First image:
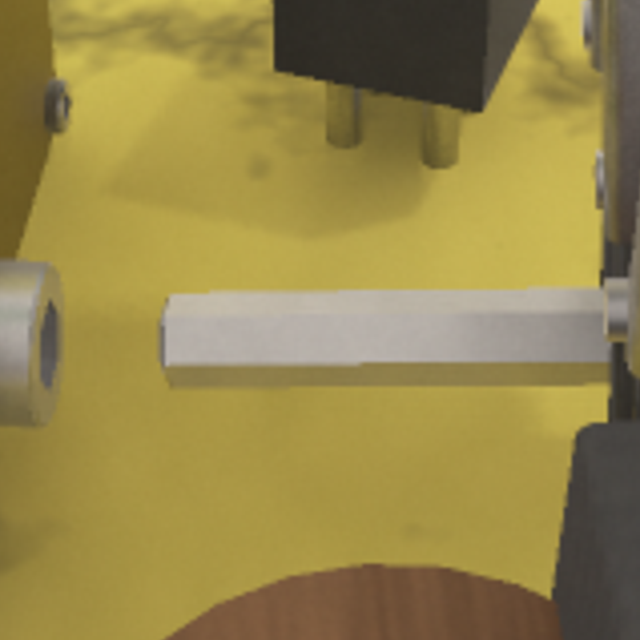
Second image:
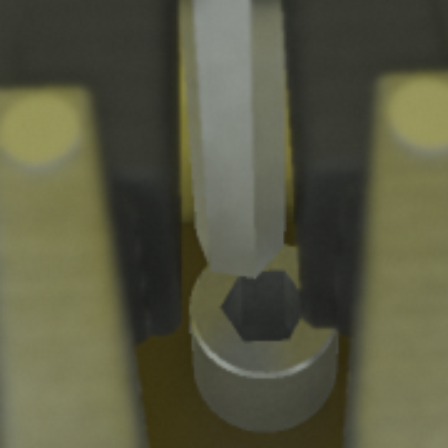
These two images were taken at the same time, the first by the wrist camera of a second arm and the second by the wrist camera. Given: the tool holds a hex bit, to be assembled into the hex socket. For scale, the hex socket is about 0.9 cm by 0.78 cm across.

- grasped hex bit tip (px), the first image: x=166, y=341
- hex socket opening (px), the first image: x=49, y=345
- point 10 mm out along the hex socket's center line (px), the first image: x=157, y=350
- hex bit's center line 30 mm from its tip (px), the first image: x=495, y=337
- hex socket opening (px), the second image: x=264, y=305
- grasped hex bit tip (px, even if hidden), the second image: x=240, y=241
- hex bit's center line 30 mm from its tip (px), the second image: x=234, y=68
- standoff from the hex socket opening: 10 mm
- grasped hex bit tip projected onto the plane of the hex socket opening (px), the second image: x=241, y=298
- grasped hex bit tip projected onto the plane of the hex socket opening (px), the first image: x=54, y=335
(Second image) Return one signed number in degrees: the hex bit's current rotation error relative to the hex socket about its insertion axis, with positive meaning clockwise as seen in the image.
12
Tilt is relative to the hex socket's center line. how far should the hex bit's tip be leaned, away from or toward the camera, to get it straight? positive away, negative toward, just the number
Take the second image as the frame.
-5°
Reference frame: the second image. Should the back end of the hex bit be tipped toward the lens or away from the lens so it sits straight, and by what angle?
Away from the lens, 5°
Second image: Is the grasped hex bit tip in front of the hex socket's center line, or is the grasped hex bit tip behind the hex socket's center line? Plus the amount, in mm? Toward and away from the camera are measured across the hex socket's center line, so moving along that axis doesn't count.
behind, 1 mm
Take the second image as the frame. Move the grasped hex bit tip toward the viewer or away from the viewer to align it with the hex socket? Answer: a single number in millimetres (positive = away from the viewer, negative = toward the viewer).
-1
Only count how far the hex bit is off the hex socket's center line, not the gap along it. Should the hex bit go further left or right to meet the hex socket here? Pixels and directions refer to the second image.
right
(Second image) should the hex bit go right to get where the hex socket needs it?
yes
